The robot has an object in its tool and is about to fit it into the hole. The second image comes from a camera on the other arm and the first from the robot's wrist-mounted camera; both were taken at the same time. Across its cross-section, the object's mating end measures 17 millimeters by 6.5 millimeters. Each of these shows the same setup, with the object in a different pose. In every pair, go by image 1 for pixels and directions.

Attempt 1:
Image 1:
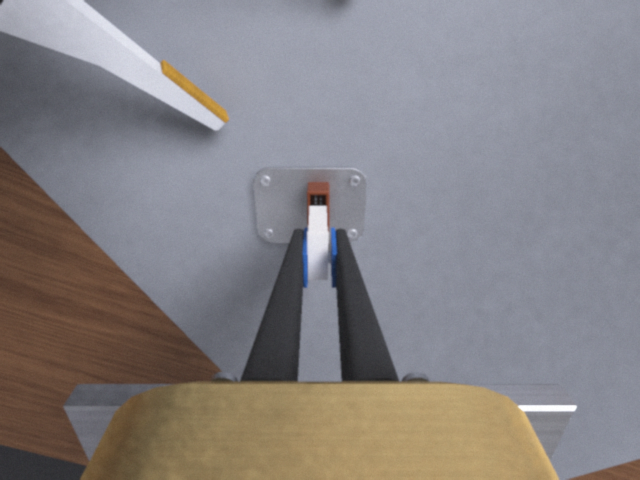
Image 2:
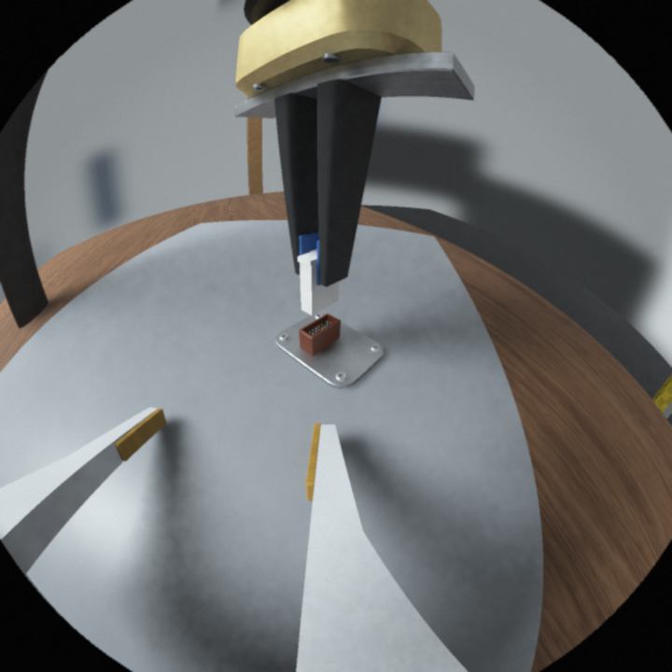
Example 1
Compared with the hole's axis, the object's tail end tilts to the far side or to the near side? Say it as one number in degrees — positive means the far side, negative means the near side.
0

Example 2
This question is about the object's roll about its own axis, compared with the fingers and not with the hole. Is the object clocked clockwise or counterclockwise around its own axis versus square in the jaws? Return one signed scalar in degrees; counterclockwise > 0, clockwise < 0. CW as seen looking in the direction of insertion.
0

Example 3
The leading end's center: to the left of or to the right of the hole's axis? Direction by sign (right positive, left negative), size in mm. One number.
0.0

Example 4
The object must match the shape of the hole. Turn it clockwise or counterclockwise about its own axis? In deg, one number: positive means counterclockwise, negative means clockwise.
0

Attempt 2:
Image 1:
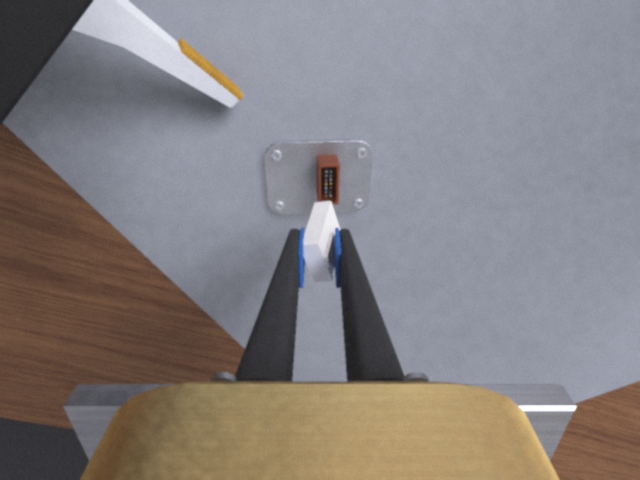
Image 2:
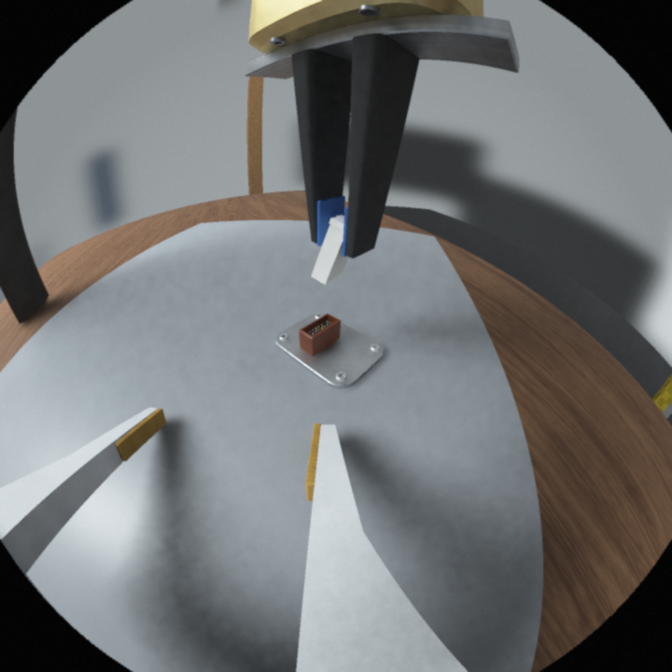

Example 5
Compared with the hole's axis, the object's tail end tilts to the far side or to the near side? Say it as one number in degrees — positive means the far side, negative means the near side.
7

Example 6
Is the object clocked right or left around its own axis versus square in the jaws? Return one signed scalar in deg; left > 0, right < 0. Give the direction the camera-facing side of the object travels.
16

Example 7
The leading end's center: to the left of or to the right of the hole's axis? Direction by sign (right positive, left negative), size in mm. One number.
-2.7

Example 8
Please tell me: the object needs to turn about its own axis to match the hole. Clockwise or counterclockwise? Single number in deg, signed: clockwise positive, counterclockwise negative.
16

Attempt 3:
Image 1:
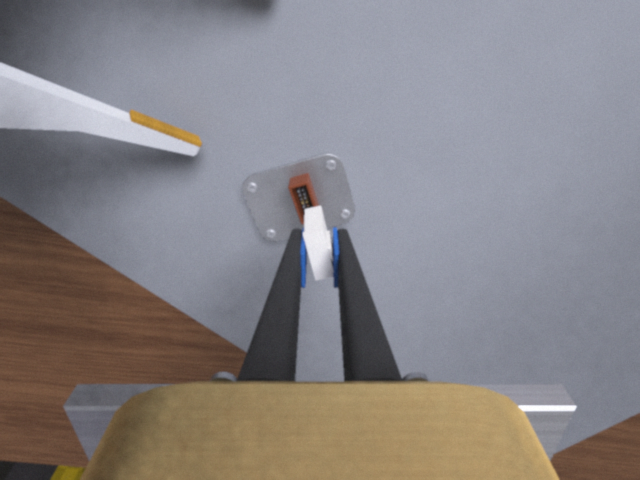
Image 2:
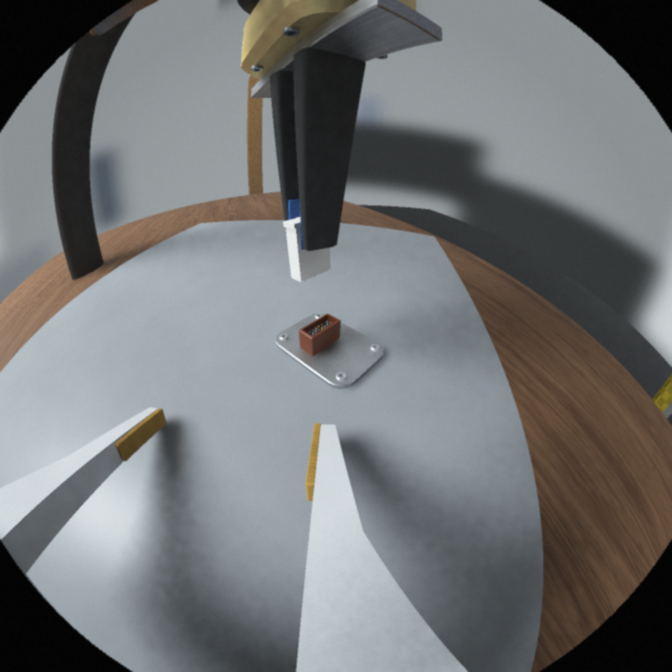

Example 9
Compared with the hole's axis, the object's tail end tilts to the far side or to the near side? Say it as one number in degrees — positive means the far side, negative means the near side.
-3

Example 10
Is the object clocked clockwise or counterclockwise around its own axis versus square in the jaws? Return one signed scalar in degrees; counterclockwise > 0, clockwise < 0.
13

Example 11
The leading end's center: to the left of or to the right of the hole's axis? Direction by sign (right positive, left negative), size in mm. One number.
6.0

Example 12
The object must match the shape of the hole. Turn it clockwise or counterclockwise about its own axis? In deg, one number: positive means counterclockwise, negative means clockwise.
4

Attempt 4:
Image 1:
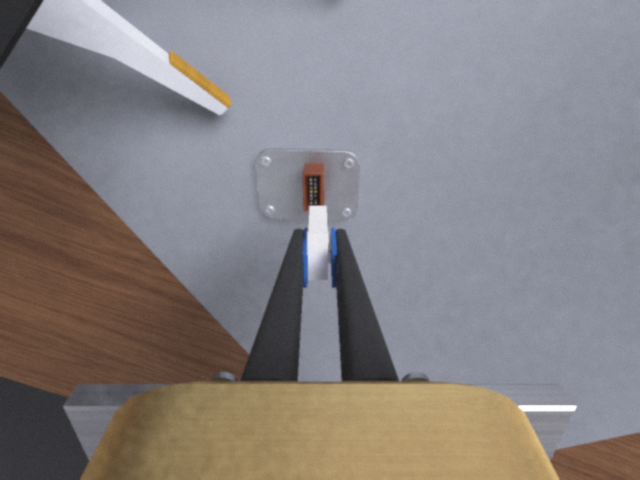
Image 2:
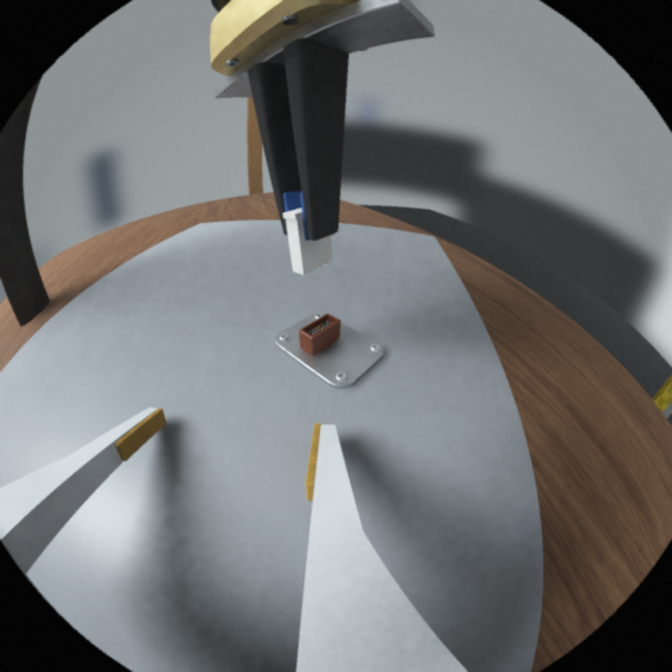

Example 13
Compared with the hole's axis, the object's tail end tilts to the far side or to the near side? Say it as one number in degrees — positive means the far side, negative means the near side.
-4

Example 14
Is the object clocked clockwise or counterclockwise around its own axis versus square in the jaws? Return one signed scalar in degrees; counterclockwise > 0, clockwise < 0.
0

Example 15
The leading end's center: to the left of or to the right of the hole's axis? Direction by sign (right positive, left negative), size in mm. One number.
4.3

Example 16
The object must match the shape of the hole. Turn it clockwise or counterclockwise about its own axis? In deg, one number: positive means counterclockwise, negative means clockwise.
0

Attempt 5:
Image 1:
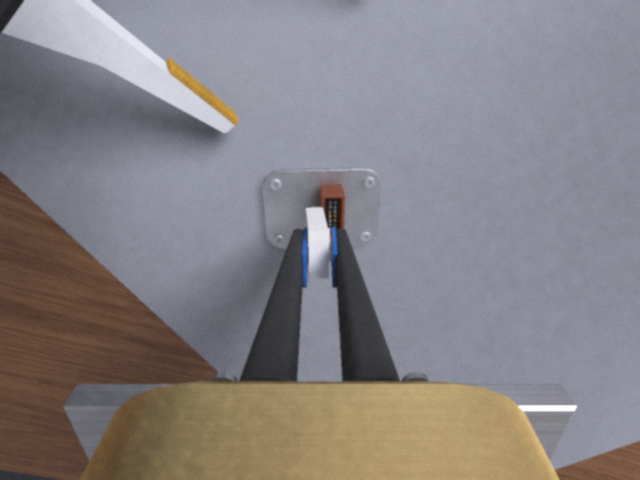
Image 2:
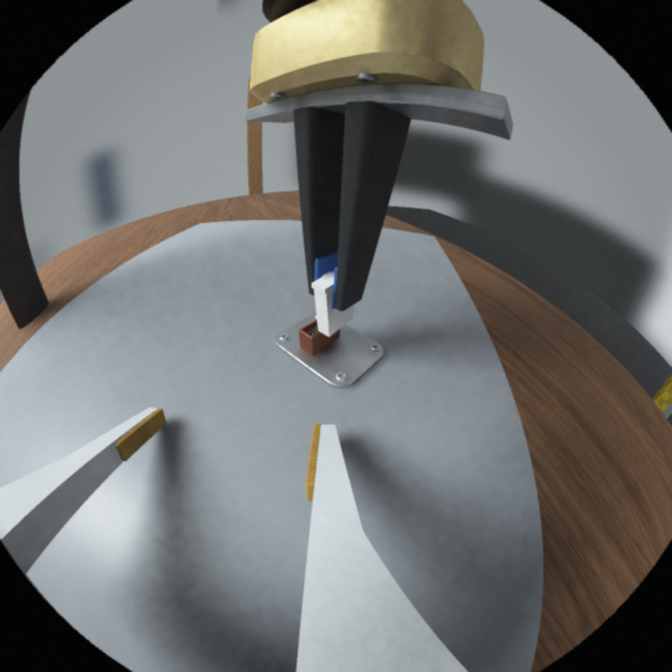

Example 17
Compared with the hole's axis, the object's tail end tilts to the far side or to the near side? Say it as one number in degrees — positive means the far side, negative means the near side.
-6

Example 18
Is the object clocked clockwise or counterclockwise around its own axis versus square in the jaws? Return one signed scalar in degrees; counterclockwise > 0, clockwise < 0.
0

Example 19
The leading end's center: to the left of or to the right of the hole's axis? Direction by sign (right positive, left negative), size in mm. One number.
-7.9

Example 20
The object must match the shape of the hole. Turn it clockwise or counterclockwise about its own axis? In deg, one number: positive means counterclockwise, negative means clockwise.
0
